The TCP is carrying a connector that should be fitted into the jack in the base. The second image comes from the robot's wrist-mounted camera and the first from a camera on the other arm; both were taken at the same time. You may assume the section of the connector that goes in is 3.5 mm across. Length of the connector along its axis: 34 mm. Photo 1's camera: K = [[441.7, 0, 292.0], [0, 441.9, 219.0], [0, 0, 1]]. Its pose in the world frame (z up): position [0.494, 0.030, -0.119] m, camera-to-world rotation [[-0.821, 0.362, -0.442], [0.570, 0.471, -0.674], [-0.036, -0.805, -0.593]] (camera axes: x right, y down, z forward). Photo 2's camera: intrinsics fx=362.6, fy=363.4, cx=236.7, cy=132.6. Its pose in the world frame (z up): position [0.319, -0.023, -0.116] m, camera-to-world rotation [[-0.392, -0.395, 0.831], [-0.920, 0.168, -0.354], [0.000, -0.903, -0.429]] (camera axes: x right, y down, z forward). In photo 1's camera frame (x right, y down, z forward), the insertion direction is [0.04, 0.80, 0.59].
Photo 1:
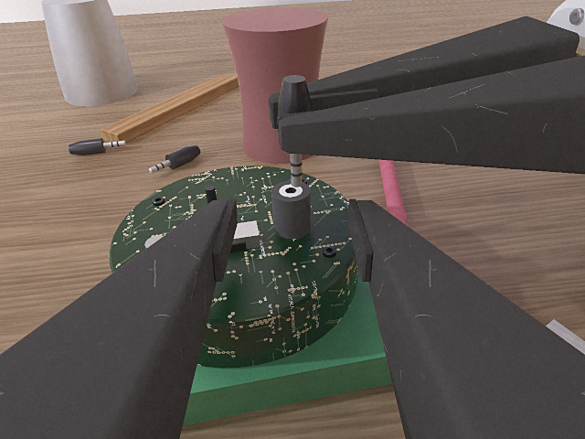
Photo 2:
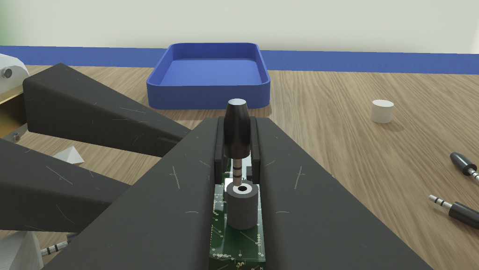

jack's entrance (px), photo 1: (290, 190)
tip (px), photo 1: (296, 185)
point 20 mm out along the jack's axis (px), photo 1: (288, 133)
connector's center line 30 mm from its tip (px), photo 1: (294, 93)
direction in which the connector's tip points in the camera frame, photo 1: [0.03, 0.80, 0.59]
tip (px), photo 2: (237, 184)
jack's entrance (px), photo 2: (242, 188)
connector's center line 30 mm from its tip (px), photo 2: (237, 112)
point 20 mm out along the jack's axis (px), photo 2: (242, 143)
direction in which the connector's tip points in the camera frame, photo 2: [0.00, 0.90, 0.44]
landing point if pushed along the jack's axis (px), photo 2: (237, 190)
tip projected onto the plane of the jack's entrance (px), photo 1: (297, 193)
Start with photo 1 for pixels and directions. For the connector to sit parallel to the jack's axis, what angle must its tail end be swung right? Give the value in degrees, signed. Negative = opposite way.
-0.6
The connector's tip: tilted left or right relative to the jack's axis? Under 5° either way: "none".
none
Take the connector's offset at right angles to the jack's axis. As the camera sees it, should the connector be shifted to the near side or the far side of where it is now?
the far side
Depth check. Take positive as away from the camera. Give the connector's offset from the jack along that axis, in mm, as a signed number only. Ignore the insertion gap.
-2
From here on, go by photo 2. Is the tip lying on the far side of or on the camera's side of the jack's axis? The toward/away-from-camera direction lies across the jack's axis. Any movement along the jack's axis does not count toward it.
camera's side
